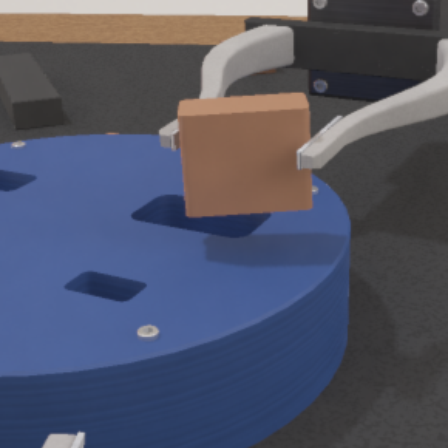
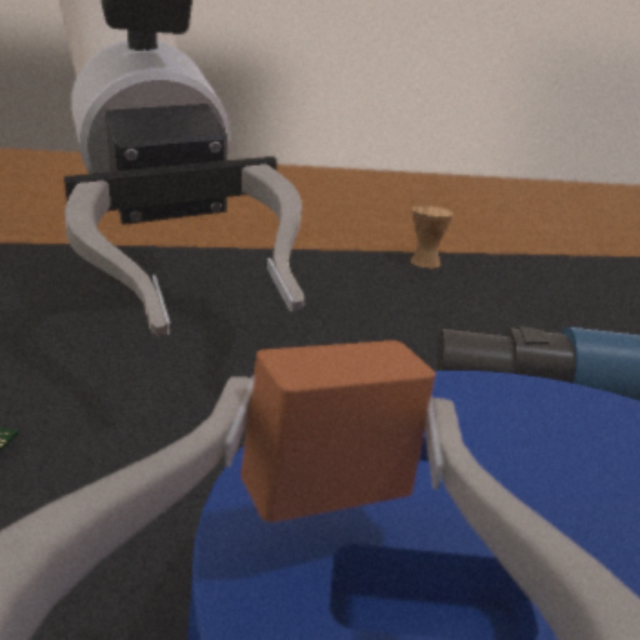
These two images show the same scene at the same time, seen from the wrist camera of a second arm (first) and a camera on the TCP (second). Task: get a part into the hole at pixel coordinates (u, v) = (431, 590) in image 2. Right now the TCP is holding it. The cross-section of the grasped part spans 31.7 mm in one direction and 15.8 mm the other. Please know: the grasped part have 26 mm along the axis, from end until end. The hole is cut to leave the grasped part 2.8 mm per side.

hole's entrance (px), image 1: [200, 214]
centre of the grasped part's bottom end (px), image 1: [248, 202]
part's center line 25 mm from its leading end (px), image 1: [242, 107]
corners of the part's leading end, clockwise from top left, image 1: [188, 195], [307, 188], [313, 209], [186, 217]
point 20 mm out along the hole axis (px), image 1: [197, 147]
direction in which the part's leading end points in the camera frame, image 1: [0.06, 0.93, 0.37]
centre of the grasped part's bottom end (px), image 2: [327, 483]
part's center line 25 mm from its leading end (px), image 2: [346, 368]
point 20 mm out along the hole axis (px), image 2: [446, 495]
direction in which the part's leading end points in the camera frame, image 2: [-0.16, 0.96, 0.22]
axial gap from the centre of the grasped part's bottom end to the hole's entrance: 11.8 mm
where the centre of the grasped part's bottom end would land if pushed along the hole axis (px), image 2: [321, 535]
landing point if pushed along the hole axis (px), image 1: [249, 244]

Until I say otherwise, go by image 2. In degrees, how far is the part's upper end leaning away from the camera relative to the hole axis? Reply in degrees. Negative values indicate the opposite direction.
0

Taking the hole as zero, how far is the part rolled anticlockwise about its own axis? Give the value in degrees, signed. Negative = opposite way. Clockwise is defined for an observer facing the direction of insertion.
27

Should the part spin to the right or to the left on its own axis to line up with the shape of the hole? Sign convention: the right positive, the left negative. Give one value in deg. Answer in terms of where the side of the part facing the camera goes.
-27

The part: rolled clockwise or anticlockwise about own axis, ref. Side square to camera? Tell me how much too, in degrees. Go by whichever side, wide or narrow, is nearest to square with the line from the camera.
anticlockwise, 30°

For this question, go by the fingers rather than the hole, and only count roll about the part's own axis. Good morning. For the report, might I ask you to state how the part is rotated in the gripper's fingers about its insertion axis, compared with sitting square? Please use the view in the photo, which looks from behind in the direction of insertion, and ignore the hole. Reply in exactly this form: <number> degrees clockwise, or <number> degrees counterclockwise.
28 degrees counterclockwise

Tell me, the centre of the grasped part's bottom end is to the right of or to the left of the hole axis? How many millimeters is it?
left, 22.3 mm

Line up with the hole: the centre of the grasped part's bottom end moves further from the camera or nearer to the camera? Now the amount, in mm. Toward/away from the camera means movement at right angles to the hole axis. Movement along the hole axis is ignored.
nearer, 10.1 mm

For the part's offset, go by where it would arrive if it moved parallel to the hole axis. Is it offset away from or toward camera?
Away
